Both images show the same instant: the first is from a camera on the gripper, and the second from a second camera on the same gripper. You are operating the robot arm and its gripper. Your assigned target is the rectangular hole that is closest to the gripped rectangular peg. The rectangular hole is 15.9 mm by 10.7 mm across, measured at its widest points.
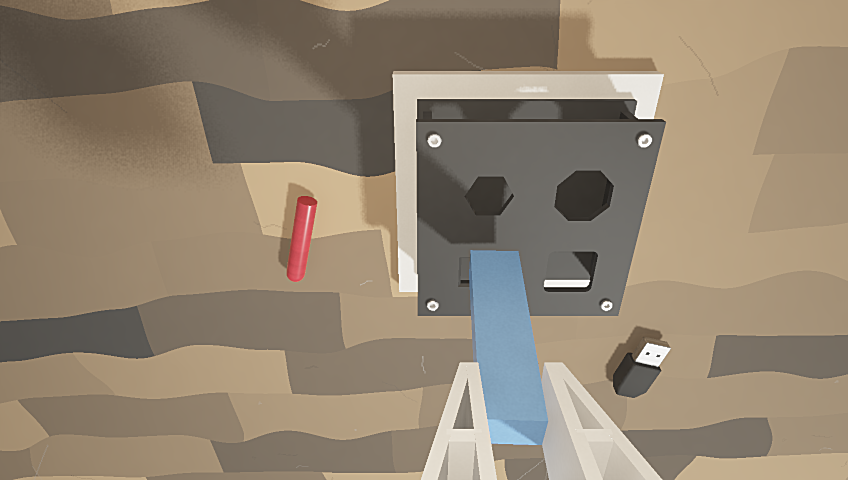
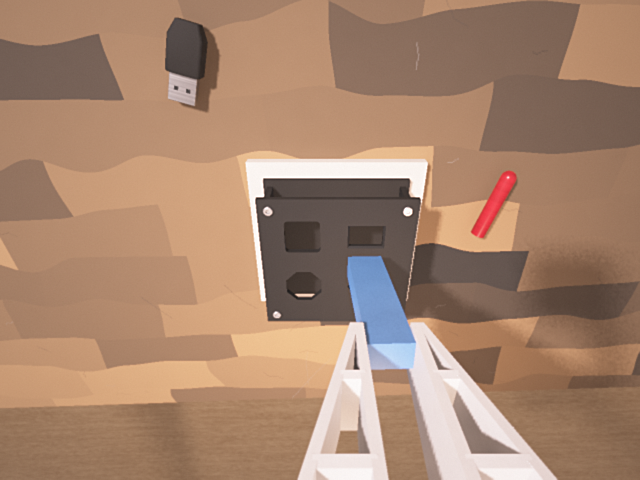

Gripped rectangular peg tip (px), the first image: [493, 262]
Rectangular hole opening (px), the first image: [483, 272]
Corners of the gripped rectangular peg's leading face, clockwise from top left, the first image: [470, 250], [518, 251], [515, 274], [468, 273]
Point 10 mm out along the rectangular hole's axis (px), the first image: [487, 289]
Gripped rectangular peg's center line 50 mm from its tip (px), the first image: [507, 395]
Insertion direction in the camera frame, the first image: [0.00, -0.51, 0.86]
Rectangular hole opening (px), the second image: [366, 237]
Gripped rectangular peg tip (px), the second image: [364, 266]
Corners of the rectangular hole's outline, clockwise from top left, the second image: [349, 227], [384, 227], [382, 246], [349, 246]
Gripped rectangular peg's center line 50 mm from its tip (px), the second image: [384, 336]
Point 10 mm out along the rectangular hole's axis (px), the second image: [368, 248]
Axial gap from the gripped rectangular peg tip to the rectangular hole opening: 9.2 mm
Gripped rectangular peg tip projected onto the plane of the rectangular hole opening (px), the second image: [362, 255]
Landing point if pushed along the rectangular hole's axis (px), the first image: [489, 247]
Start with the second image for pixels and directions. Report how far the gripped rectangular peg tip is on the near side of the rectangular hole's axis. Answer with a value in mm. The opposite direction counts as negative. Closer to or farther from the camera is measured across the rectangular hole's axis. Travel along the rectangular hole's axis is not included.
-9.4
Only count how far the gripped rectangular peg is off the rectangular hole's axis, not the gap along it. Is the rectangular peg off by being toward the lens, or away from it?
Away from the lens, 9.4 mm.
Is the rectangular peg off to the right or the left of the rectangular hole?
It's off to the left.
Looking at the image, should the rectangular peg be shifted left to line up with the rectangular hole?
No
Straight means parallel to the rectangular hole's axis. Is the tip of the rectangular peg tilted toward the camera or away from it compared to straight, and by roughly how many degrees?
Away from the camera, 7°
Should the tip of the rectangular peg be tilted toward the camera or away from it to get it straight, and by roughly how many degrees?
Toward the camera, 7°
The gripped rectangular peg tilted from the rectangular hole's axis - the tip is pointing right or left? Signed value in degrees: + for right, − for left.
-4
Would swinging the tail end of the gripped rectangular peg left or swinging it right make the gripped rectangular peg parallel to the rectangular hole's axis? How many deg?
Left, 4°
